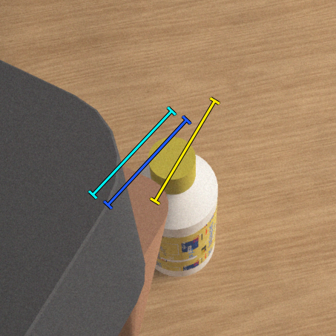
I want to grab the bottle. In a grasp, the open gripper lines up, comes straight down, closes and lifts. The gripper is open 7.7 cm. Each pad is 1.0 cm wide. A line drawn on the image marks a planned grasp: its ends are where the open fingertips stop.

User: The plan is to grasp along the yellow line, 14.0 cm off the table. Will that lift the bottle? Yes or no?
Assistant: Yes
